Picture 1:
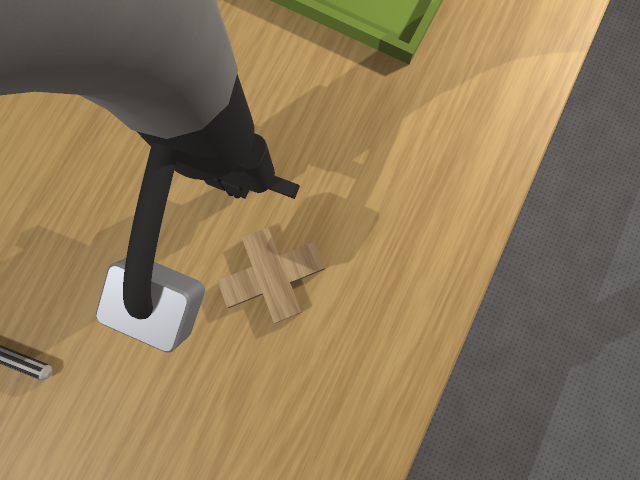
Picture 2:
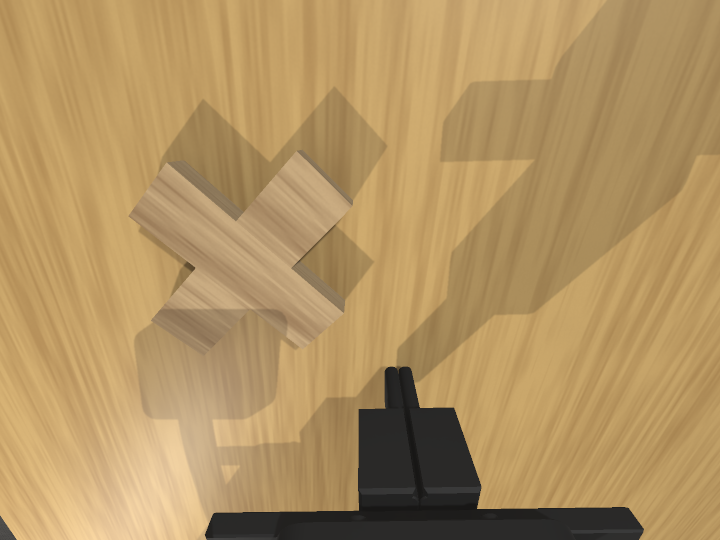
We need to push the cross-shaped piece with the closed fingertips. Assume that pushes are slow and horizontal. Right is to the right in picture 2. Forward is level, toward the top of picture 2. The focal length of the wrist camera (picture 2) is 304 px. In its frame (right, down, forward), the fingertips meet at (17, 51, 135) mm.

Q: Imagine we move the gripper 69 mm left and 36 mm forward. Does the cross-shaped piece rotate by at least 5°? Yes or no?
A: Yes
